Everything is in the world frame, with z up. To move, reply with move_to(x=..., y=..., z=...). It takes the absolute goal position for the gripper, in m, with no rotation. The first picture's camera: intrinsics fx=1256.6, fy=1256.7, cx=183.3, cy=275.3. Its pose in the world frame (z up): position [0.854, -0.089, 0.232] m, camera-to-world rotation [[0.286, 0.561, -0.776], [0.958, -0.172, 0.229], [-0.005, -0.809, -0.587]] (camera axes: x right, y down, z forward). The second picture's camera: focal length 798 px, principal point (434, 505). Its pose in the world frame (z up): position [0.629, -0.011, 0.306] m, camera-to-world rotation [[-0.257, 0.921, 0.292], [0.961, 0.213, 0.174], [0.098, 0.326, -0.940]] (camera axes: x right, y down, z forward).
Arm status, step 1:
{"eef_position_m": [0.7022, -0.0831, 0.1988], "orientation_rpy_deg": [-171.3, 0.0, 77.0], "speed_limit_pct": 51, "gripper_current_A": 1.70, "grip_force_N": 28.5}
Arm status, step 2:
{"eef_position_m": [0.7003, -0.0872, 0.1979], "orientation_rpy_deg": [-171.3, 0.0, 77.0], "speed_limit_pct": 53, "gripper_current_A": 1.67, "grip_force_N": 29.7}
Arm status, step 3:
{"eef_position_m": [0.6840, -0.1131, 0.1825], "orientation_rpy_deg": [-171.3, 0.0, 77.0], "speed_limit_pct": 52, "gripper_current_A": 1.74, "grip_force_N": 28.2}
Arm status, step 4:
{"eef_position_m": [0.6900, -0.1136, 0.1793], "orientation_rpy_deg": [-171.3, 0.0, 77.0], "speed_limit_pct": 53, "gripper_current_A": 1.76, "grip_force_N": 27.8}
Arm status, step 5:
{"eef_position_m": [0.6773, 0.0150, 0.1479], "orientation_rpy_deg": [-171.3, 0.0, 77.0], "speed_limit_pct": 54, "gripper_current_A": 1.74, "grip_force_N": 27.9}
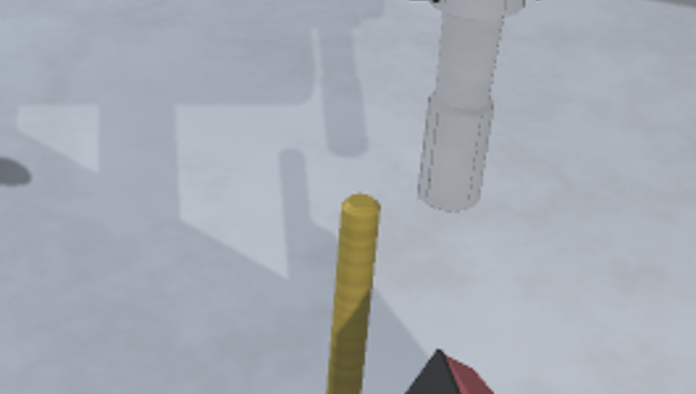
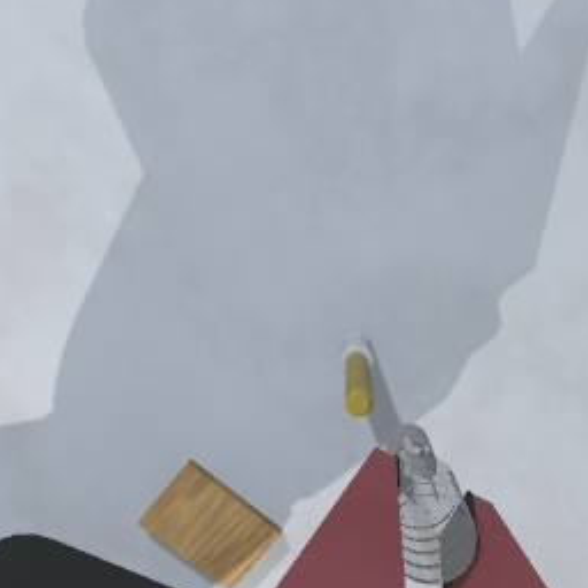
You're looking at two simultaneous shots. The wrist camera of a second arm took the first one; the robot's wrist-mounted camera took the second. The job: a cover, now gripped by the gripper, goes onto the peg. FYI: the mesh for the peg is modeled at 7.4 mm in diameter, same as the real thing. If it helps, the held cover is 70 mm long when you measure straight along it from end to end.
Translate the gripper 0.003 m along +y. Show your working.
Now at [0.6773, 0.0150, 0.1479]
Move by [0.0000, 0.0030, 0.0000]
x: 0.6773 + 0.0000 = 0.6773
y: 0.0150 + 0.0030 = 0.0180
z: 0.1479 + 0.0000 = 0.1479
Final answer: move_to(x=0.6773, y=0.0180, z=0.1479)
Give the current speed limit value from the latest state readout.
54%
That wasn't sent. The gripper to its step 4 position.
move_to(x=0.6900, y=-0.1136, z=0.1793)
